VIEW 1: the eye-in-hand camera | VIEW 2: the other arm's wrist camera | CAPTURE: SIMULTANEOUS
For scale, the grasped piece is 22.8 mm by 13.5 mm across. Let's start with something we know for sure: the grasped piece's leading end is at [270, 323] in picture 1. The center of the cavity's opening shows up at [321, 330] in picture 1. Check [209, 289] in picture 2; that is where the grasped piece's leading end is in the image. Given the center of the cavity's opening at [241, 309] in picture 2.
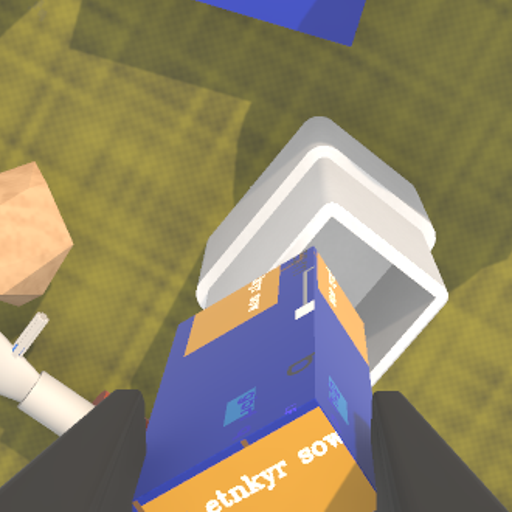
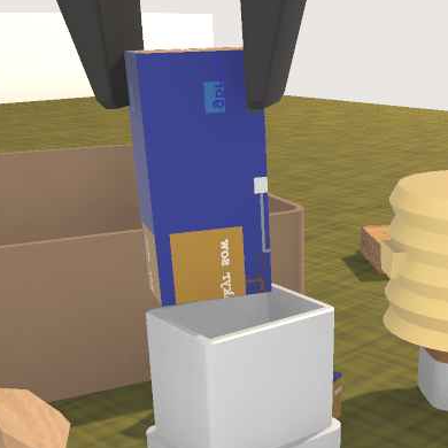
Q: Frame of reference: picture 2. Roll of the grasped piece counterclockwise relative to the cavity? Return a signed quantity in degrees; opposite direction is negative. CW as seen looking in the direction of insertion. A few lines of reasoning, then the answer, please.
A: Across its tip, its midline runs from [154, 296] to [261, 282]
Matched to the cavity, that would run from [161, 301] to [253, 278]
So it's rolled about 19° clockwise
Answer: -19
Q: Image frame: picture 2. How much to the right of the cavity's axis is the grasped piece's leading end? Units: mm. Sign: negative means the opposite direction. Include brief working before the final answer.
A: Tip at [209, 289], cavity at [241, 309]
Gap along the axis ≈ 3.0 mm
Pushed straight in, it lands at [210, 303]
Its miss has a component of 30.8 px left
Scale that way ≈ 4.86 px/mm
Offset = 30.8 / 4.86 = 6.3 mm
Answer: -6.3
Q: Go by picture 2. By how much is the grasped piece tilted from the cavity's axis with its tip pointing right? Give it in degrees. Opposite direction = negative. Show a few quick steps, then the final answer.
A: Tip at [209, 289]
30 mm back along its center line: [197, 139]
If it were straight, that would be at [202, 138]
The difference has a component of 4.3 px left
At about 5.27 px/mm, that's 4.3 / 5.27 = 0.8 mm
Its back end leans asin(0.8 / 30) = 2° that way, so its tip points right
Answer: 2
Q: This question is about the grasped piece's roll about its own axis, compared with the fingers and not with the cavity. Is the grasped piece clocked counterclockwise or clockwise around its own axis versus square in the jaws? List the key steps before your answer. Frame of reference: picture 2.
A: Across its tip, its midline runs from [154, 296] to [261, 282]
Square in the fingers, that would run from [157, 287] to [262, 291]
So it's rolled about 32° counterclockwise
Answer: counterclockwise
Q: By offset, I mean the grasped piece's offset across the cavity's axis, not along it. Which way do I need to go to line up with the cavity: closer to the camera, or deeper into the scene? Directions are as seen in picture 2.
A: Closer to the camera.
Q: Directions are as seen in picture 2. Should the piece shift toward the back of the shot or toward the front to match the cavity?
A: Toward the front
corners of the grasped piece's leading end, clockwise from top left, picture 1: [178, 324], [313, 245], [363, 322], [229, 399]
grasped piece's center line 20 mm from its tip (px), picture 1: [264, 388]
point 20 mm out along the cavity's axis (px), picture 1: [326, 393]
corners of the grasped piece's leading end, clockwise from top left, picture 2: [148, 287], [252, 273], [271, 291], [161, 306]
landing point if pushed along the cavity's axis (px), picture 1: [271, 315]
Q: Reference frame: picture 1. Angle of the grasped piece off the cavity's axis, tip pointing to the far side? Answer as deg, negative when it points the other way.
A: 0
